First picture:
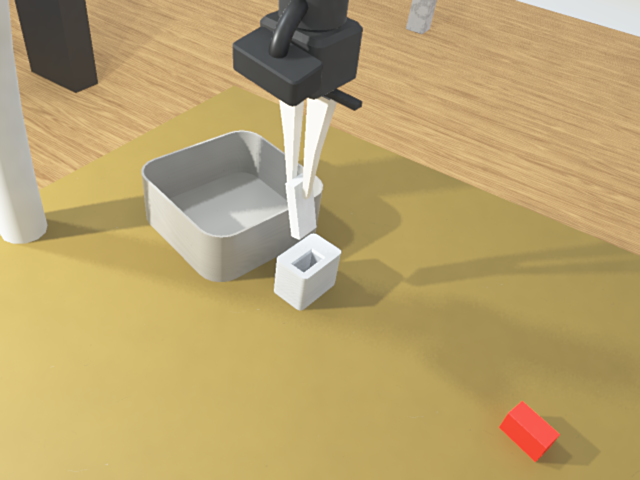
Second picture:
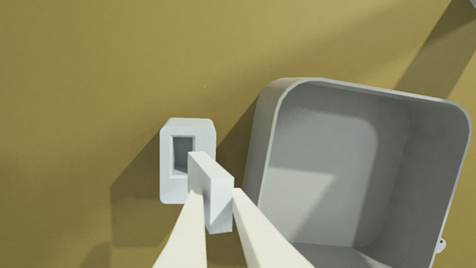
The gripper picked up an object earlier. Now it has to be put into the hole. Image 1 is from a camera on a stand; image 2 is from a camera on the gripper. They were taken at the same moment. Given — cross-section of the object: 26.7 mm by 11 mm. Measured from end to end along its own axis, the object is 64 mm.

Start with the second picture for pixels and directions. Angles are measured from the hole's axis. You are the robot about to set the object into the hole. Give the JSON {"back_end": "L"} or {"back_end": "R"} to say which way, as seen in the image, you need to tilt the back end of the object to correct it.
{"back_end": "L"}
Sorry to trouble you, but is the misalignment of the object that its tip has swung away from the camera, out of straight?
Yes
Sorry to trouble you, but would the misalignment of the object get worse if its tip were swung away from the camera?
Yes
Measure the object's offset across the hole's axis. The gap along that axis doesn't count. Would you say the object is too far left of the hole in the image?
No
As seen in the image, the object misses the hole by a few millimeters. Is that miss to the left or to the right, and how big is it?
To the right, 11 mm
